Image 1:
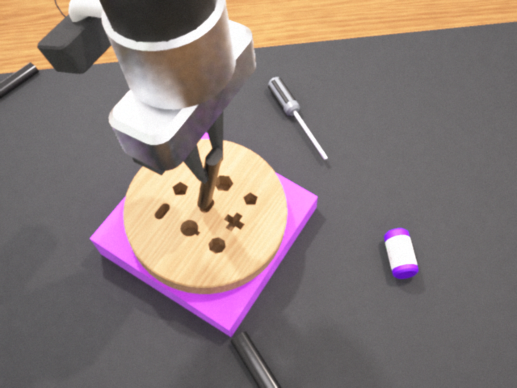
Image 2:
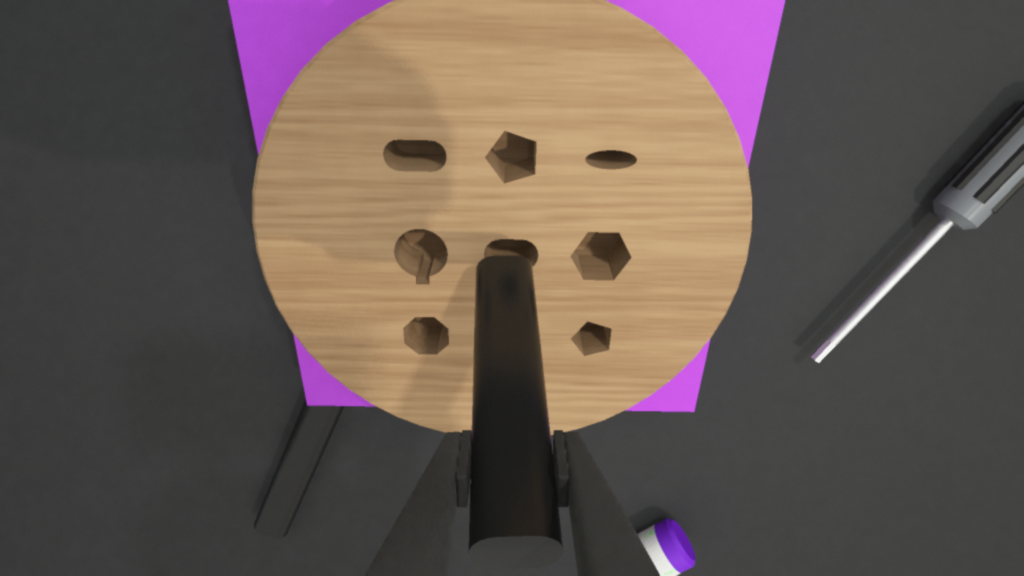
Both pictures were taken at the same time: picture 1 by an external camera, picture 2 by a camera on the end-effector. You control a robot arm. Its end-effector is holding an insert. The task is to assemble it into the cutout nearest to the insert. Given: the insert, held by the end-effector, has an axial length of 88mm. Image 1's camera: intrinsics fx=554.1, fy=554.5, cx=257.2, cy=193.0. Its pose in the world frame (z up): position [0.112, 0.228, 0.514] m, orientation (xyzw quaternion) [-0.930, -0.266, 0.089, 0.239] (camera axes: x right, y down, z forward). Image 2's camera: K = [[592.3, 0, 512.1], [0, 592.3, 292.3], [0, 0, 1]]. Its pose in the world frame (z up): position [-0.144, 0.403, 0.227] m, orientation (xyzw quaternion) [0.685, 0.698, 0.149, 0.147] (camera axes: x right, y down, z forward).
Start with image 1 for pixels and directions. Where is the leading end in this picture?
(204, 201)

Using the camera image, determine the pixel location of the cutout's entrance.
(206, 205)

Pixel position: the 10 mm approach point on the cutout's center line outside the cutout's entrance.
(206, 200)

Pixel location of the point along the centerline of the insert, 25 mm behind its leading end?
(207, 190)

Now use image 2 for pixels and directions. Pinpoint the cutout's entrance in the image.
(511, 255)

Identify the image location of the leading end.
(504, 270)

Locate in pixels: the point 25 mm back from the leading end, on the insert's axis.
(506, 324)

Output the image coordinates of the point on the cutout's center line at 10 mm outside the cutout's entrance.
(510, 269)

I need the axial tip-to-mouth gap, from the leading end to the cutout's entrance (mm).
11.6

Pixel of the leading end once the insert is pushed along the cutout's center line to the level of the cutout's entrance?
(504, 253)

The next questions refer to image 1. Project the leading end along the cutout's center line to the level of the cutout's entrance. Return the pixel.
(205, 206)

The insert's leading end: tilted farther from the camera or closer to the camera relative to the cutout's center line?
Farther

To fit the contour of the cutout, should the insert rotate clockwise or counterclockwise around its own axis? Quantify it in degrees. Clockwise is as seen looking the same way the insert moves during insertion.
1.1° clockwise

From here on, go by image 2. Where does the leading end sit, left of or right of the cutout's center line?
Left

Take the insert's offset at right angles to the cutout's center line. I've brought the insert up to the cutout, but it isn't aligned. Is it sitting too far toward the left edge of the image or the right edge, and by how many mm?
The left edge, 2.0 mm

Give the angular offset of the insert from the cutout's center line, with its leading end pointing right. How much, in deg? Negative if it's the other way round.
-2.4

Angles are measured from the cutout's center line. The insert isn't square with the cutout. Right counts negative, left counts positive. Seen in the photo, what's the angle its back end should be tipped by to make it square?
2.4°
